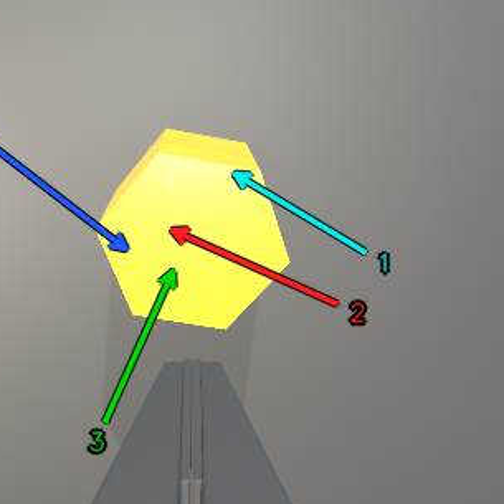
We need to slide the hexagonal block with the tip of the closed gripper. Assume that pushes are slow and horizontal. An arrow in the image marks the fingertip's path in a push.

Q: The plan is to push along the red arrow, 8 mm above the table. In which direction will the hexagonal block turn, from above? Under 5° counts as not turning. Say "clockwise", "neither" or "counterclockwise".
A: clockwise
